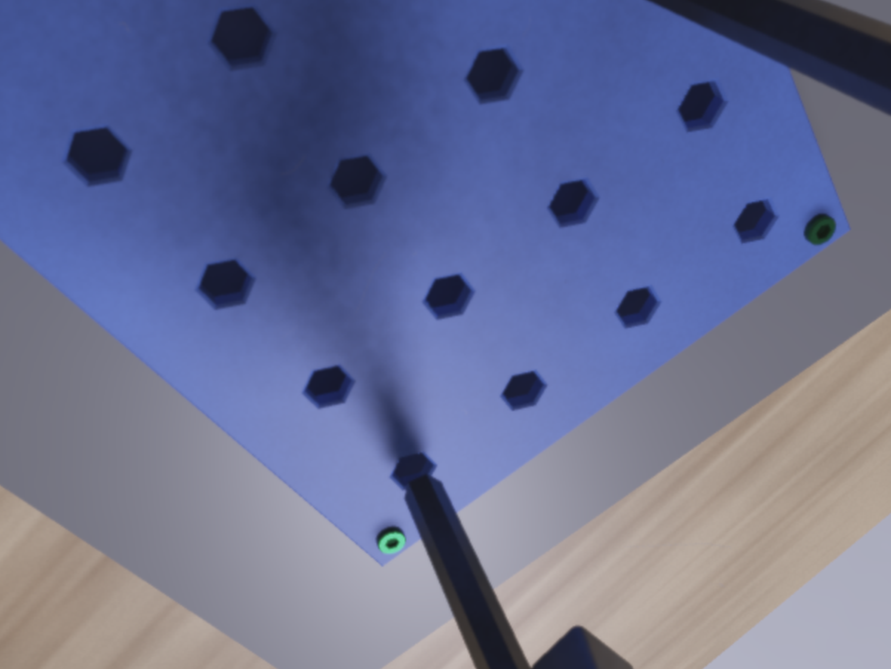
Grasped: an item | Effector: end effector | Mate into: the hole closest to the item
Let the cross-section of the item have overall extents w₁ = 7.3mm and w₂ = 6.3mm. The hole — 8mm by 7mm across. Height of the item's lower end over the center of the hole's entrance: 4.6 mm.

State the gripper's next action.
Turn the item 14° clockwise, as seen from its rear end. Then slide it straight in.
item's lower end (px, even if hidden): (422, 488)
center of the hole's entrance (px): (413, 471)
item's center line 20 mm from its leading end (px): (458, 568)
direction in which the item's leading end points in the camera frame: [-0.28, -0.53, 0.80]
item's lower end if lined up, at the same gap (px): (420, 487)
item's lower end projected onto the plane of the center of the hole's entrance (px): (414, 471)
